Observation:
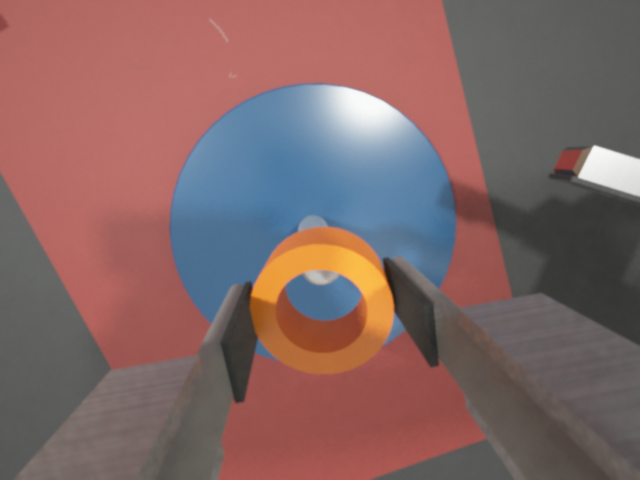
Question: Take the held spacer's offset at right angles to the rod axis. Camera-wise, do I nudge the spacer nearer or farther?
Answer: nearer

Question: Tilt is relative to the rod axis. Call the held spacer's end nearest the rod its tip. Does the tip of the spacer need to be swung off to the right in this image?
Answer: No.

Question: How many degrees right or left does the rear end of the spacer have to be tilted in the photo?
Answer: 7° right.

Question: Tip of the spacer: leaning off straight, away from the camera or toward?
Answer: Toward

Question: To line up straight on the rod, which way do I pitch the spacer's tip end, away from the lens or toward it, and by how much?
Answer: Away from the lens, 2°

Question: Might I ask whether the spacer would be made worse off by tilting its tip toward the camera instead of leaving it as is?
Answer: Yes
